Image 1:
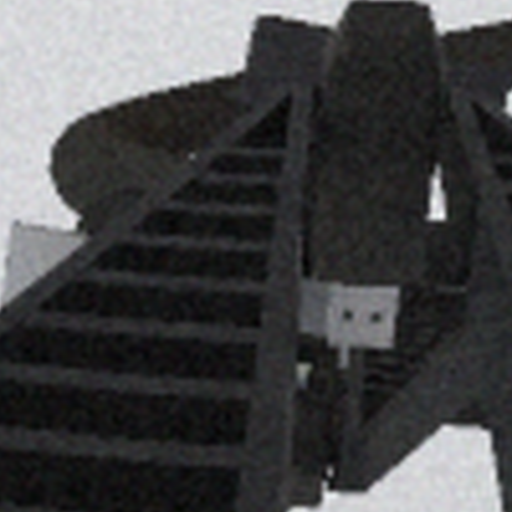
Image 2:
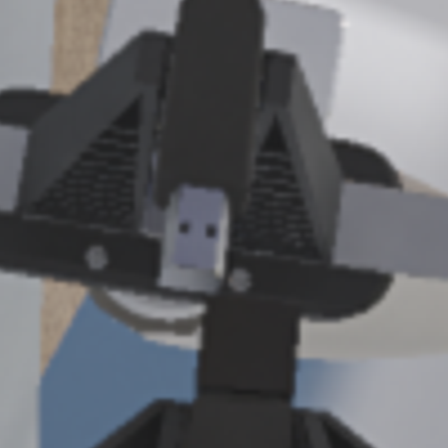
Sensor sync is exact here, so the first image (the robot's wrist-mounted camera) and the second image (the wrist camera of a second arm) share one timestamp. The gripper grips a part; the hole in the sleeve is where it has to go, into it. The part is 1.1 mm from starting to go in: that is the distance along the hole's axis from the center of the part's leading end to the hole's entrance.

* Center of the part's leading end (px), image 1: [359, 327]
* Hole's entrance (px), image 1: [283, 362]
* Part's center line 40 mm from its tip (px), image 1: [383, 76]
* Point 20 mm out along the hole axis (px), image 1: [287, 246]
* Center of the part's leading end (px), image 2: [190, 280]
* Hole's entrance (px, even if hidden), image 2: [253, 313]
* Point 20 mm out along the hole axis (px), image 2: [266, 185]
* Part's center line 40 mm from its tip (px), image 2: [219, 32]
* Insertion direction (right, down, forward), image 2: [-0.11, 0.83, -0.55]
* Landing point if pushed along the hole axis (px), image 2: [189, 287]
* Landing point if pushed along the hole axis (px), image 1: [358, 332]
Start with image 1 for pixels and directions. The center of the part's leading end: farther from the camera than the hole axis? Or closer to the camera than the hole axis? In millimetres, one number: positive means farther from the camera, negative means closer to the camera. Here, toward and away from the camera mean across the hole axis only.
6.0
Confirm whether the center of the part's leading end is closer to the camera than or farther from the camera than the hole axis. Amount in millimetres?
Farther, 6.0 mm
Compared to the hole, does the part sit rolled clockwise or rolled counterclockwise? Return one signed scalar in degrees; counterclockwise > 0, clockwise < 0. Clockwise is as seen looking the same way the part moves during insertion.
8
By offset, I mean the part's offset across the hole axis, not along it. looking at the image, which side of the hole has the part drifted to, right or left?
right
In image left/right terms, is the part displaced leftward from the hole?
No
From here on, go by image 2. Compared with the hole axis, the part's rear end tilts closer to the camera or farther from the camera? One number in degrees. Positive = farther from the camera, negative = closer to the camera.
0
